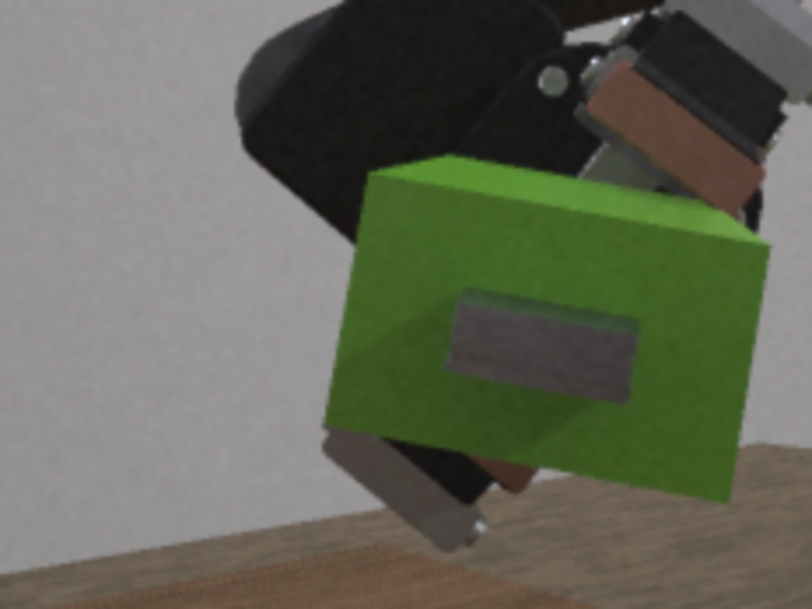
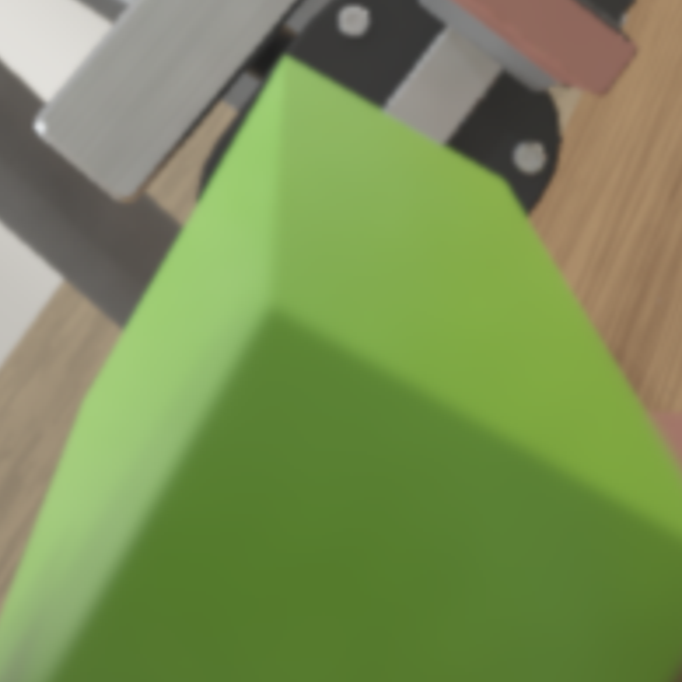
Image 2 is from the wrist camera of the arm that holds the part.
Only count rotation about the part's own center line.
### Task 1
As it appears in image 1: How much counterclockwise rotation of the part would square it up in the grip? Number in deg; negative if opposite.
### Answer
-28
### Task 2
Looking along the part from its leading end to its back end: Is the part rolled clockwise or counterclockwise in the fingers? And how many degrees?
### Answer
28° counterclockwise
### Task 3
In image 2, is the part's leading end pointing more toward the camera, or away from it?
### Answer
away
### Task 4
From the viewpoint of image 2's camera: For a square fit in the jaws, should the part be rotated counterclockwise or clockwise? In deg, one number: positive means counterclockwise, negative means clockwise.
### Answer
28
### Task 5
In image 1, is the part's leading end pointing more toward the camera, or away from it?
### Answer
toward
